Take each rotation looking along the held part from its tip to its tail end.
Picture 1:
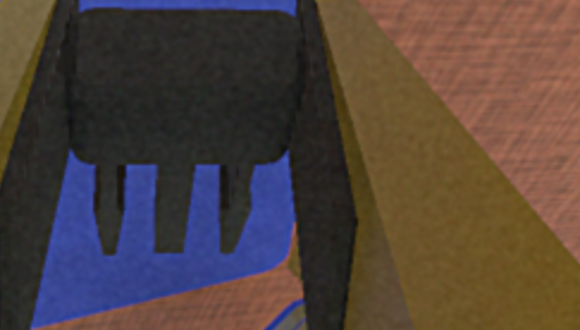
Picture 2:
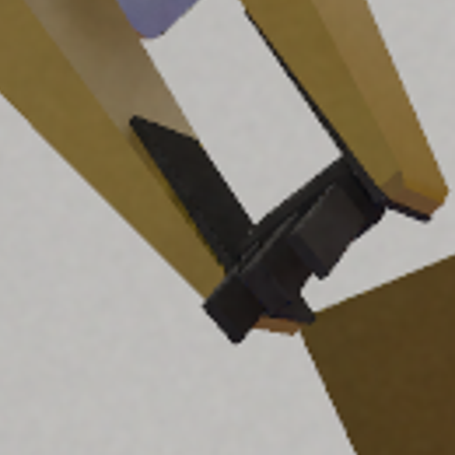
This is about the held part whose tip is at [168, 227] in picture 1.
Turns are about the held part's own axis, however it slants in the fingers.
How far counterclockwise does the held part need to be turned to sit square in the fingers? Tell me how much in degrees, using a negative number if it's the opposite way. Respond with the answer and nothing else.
4
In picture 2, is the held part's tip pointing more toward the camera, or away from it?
toward
